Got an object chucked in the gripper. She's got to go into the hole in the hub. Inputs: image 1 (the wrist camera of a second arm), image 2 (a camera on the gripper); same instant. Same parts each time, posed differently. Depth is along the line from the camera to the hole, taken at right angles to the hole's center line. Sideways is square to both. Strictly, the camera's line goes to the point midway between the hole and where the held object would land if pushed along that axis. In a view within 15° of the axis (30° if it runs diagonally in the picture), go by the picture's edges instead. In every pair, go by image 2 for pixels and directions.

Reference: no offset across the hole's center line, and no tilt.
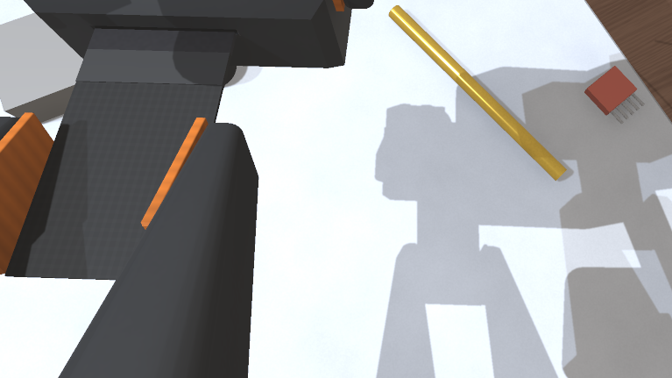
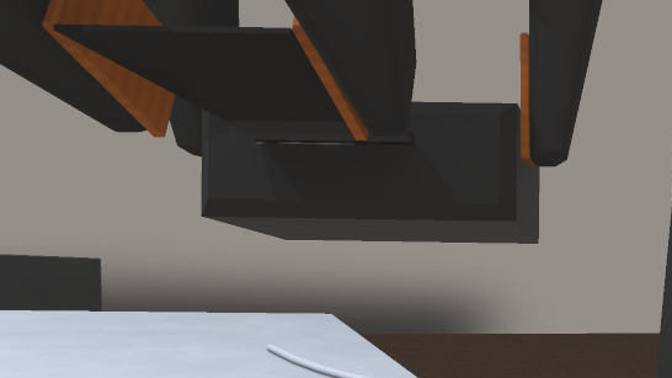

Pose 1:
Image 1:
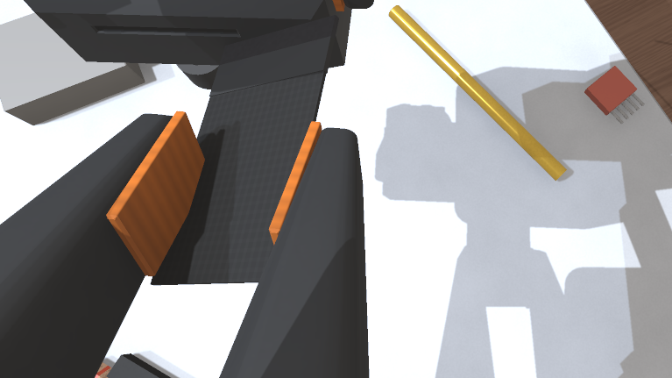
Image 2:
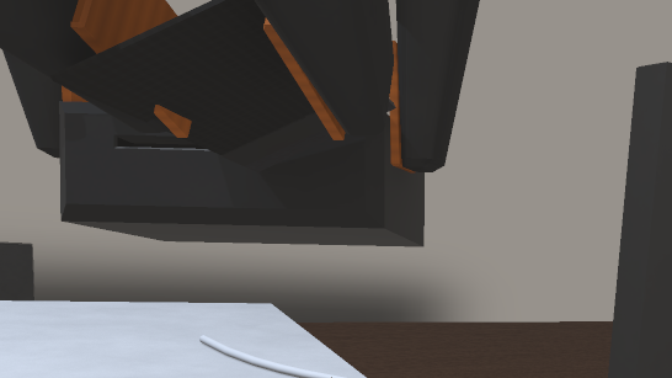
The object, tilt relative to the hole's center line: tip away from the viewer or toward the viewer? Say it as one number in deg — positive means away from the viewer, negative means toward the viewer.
-3.1
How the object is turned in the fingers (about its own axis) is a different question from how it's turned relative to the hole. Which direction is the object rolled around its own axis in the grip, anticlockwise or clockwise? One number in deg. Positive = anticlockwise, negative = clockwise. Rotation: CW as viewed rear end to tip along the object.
+25.5
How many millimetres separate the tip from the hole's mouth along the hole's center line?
1 mm
